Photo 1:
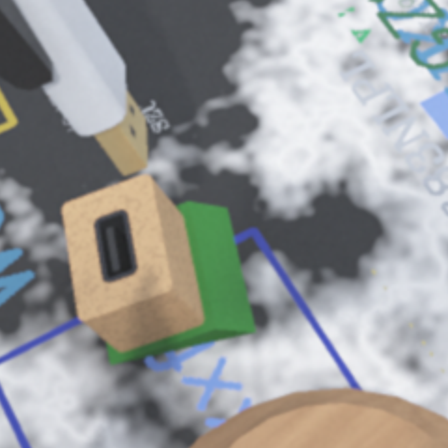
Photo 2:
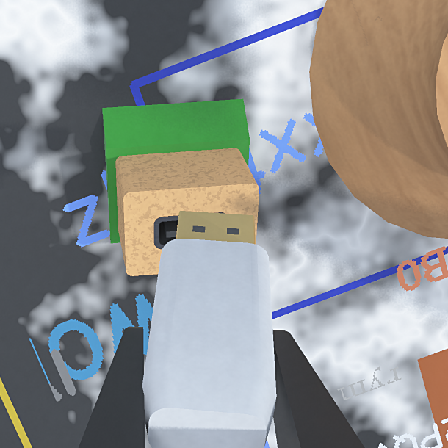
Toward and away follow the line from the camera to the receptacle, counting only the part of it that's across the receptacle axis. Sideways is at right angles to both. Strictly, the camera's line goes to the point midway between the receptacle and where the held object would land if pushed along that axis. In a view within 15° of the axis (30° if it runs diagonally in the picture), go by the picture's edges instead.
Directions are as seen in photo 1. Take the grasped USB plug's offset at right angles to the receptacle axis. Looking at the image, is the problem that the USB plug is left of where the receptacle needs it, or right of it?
It's right of it.
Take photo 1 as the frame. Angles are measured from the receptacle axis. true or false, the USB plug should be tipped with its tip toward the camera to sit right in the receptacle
false
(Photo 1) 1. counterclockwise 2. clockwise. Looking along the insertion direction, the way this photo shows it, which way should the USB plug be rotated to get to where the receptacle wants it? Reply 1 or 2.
1
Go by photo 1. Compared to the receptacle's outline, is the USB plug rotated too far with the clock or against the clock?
with
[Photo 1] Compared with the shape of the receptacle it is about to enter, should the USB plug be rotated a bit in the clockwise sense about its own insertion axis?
No
